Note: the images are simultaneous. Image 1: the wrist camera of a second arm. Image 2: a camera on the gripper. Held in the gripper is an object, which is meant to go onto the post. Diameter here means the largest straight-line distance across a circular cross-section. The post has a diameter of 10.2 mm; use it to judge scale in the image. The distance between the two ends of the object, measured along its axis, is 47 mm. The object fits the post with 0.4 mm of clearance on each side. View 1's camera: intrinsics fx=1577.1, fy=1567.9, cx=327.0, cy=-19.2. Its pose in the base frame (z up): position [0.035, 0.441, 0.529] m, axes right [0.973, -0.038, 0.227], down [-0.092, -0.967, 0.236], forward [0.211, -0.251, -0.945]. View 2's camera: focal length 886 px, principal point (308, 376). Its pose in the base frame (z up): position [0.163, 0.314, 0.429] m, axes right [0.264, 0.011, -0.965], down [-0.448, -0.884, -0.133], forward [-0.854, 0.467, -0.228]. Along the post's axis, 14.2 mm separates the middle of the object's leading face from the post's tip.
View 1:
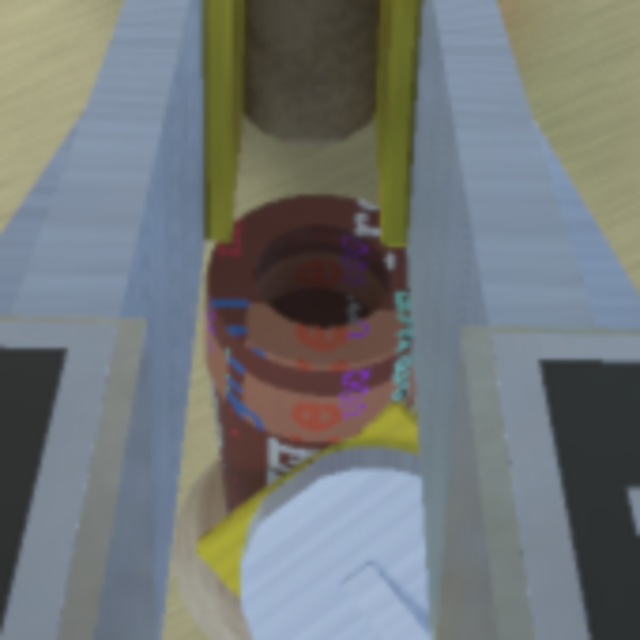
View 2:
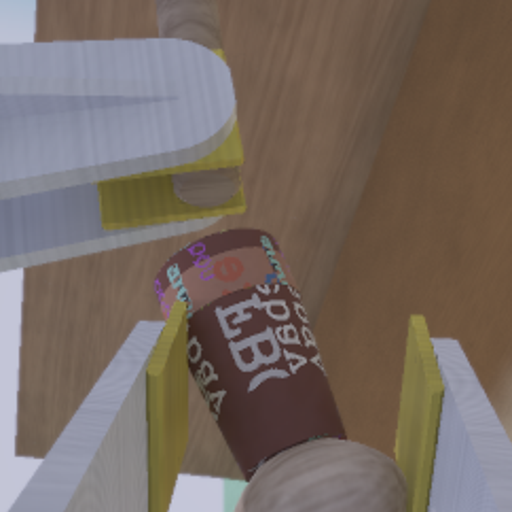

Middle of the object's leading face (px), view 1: (322, 275)
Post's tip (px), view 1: (309, 119)
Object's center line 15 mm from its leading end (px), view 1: (312, 391)
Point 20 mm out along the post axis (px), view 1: (304, 333)
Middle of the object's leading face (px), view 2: (216, 267)
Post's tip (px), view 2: (207, 190)
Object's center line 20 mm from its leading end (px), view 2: (267, 389)
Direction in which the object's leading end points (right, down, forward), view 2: [-0.38, -0.86, 0.33]
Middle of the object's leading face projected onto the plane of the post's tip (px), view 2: (206, 185)
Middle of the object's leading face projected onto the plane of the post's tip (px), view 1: (327, 120)

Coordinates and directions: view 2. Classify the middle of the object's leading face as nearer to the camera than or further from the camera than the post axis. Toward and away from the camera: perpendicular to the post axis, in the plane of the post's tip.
Nearer

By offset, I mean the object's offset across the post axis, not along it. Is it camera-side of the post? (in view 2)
Yes.

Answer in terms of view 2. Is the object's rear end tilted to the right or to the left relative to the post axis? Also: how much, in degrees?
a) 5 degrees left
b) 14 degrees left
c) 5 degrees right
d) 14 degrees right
d

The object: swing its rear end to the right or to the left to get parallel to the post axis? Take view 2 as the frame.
Left

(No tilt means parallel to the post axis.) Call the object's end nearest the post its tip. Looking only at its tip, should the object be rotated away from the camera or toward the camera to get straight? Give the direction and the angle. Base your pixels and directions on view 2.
Away from the camera, 2°

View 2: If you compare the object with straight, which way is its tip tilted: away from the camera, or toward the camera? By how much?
Toward the camera, 2 degrees
